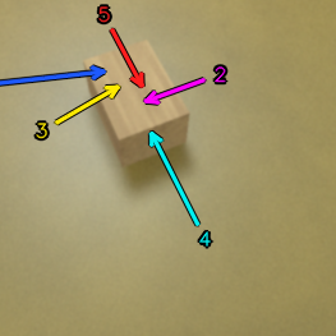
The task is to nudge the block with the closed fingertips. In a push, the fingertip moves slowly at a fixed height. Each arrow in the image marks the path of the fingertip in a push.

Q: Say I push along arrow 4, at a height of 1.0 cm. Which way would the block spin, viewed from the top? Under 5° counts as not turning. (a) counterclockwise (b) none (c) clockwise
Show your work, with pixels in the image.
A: The push goes from [197, 224] to [151, 133].
In the image, it goes mostly up.
The center of mass is at [135, 101].
The push's line passes through the center of mass.
Pushing up, through the center of mass, slides it with almost no turn.
Answer: b
